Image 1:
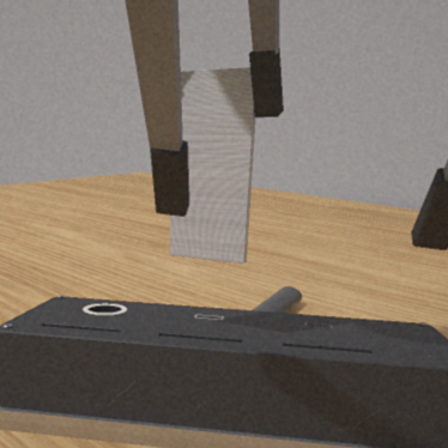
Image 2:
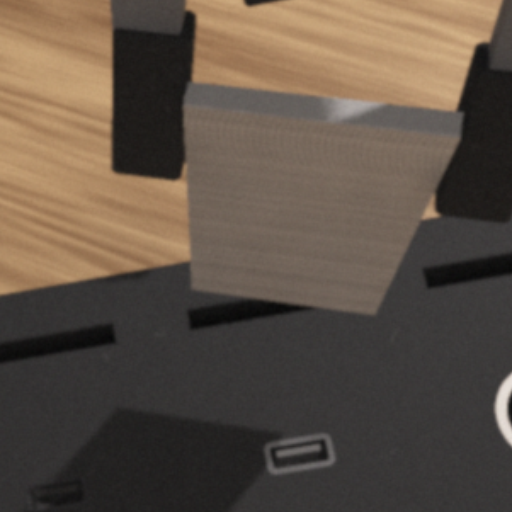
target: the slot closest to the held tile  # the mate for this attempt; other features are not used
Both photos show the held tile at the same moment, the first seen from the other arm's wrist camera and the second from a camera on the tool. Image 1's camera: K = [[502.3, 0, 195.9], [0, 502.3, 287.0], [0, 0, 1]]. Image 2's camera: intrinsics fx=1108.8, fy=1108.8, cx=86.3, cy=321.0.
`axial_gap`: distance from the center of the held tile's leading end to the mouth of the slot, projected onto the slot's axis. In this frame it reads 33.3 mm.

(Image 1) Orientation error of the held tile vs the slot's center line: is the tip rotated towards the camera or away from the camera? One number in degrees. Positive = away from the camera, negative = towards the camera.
0
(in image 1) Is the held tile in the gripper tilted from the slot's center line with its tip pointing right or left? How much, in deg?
0°
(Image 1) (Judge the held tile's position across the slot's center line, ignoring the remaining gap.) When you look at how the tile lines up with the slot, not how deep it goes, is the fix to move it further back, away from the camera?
No
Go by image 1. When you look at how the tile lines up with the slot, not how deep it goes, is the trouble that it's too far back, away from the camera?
Yes
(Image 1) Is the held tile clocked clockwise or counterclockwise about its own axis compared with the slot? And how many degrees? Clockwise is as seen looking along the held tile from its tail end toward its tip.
19° clockwise
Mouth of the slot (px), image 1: (200, 337)
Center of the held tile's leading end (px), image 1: (206, 258)
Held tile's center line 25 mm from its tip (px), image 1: (209, 201)
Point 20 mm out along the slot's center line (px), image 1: (202, 292)
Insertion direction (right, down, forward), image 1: [-0.04, 0.98, 0.20]
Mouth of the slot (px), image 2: (268, 306)
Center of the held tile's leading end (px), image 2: (283, 293)
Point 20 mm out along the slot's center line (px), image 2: (273, 277)
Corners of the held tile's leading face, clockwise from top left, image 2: (194, 272), (376, 297), (374, 315), (191, 290)
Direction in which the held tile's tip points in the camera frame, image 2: [0.11, 0.29, 0.95]
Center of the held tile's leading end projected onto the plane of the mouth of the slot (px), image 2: (273, 340)
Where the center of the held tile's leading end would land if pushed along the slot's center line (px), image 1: (203, 332)
